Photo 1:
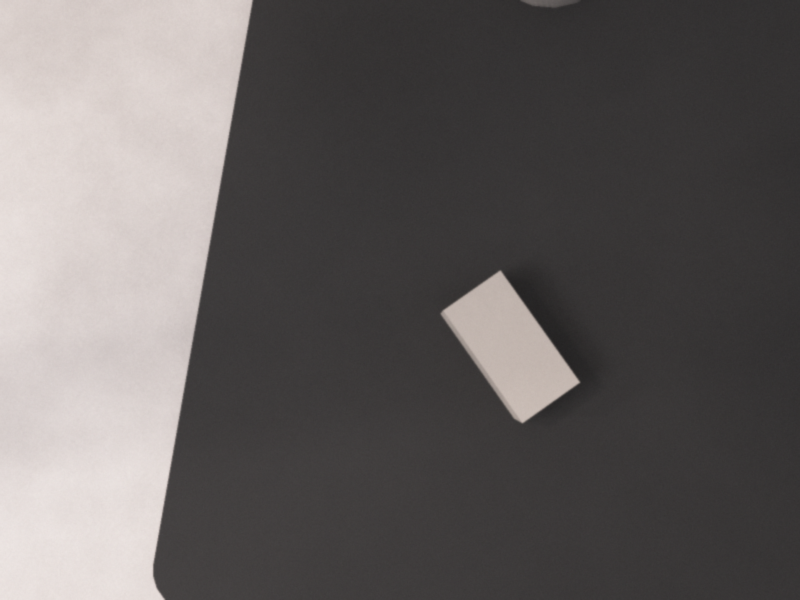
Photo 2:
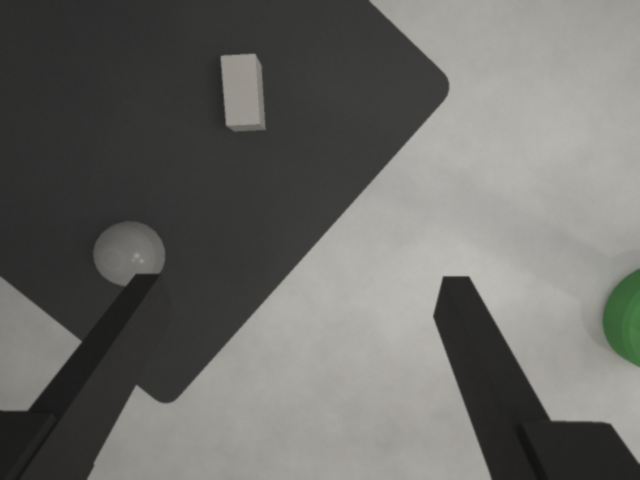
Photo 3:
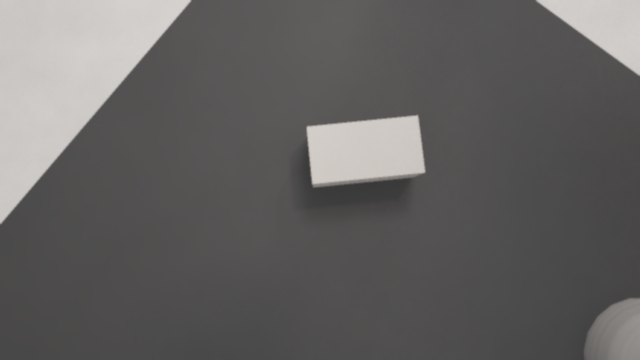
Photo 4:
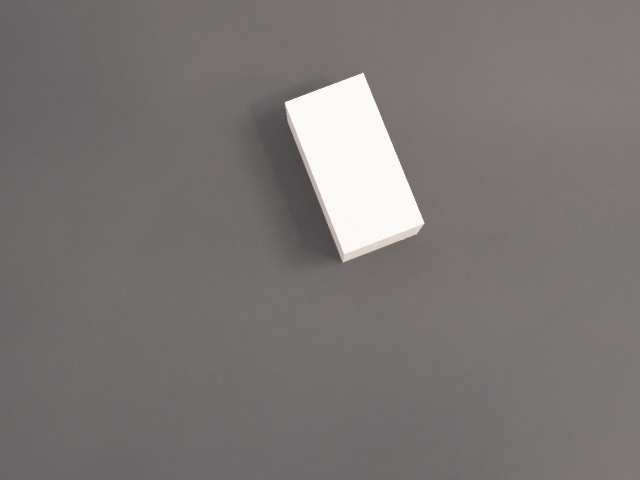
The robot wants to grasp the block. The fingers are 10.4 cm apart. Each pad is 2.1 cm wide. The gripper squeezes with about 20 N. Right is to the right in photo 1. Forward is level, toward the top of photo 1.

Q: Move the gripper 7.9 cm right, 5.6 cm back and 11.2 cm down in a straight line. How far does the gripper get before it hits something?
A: All the way
